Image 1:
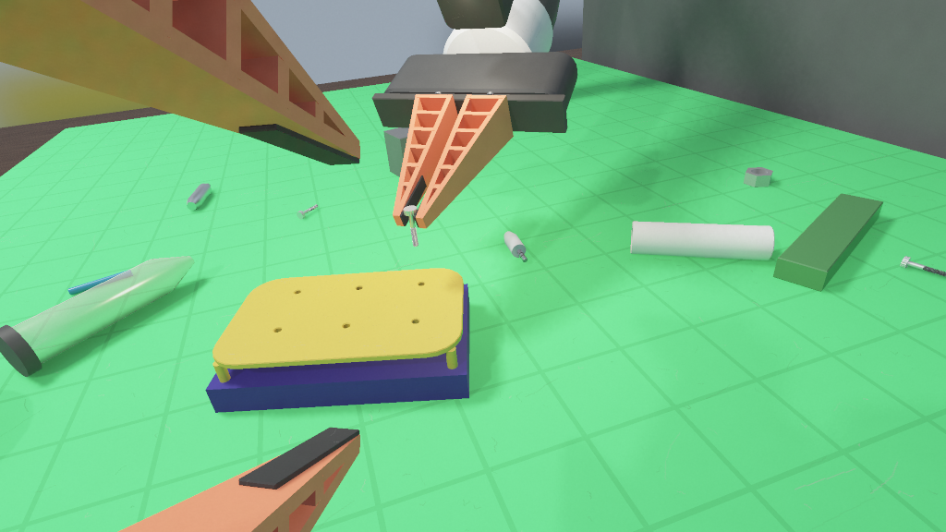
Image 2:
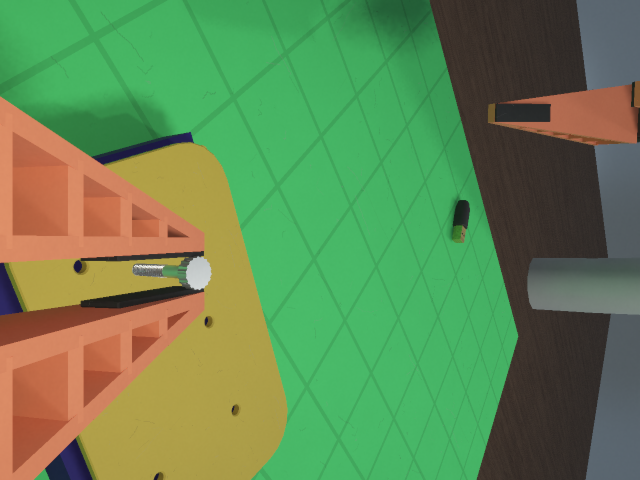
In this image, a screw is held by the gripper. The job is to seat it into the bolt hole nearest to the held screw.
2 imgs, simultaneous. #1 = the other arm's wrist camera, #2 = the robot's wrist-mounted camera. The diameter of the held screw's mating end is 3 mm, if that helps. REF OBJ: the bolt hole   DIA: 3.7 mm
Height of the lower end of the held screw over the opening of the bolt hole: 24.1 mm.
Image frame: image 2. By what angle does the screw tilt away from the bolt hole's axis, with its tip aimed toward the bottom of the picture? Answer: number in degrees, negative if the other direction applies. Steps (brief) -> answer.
Tip at (137, 269)
20 mm back along its center line: (194, 272)
If it were straight, that would be at (193, 272)
The difference has a component of 0.5 px toward the bottom of the picture
At about 4.64 px/mm, that's 0.5 / 4.64 = 0.1 mm
Its tail end leans asin(0.1 / 20) = 0° that way
=> 0

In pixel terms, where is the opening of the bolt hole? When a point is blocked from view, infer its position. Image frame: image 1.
(421, 283)

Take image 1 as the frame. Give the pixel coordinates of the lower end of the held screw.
(415, 245)

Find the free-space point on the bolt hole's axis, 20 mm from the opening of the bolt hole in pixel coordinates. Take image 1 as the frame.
(416, 252)

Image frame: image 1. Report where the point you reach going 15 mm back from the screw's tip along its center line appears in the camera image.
(411, 219)

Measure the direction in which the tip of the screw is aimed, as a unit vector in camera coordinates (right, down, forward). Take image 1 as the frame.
[0.08, 0.86, 0.51]

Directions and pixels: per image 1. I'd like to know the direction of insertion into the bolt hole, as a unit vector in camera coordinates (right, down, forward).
[0.07, 0.86, 0.50]

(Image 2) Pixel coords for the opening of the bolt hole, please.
(81, 266)

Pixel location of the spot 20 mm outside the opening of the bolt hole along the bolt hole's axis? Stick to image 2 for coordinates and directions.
(126, 268)

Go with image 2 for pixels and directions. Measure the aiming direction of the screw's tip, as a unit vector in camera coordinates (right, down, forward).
[-0.81, -0.01, 0.58]

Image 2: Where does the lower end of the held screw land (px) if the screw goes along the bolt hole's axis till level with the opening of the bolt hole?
(81, 266)

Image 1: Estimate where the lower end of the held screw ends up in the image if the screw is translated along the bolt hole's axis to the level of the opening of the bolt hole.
(421, 283)

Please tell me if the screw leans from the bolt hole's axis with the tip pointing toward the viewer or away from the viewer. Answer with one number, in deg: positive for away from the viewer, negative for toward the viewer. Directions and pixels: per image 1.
0
